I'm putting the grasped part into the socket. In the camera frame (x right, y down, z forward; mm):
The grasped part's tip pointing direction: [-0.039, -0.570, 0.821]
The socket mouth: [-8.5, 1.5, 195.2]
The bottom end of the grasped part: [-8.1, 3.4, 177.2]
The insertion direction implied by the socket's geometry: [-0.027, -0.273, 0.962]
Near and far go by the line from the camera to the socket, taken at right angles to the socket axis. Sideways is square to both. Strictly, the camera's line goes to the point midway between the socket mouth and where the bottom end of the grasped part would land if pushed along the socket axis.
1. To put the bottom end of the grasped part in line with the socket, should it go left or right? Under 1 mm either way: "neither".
neither
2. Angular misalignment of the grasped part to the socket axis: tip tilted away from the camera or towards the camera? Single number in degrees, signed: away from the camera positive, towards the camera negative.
-19
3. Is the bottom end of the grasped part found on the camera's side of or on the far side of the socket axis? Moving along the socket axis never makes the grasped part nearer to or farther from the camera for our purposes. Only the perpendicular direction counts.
Camera's side
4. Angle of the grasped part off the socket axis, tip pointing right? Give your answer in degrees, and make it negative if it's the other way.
-2
